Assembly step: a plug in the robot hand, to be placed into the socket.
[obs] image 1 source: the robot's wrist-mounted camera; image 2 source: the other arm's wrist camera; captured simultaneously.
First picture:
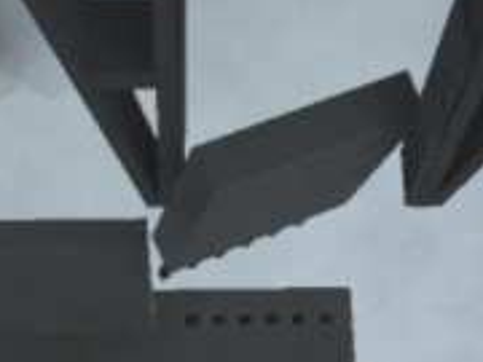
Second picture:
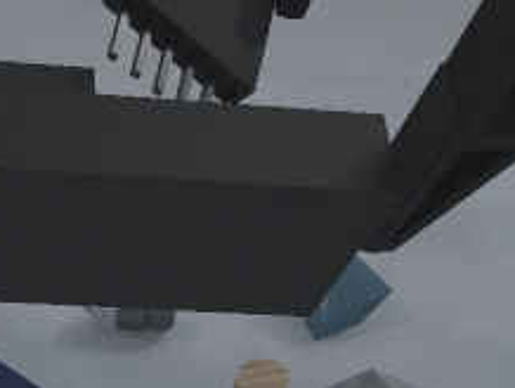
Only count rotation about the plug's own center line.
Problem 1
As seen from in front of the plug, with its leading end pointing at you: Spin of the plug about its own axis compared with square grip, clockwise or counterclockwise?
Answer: Clockwise
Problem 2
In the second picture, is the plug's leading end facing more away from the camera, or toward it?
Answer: Toward
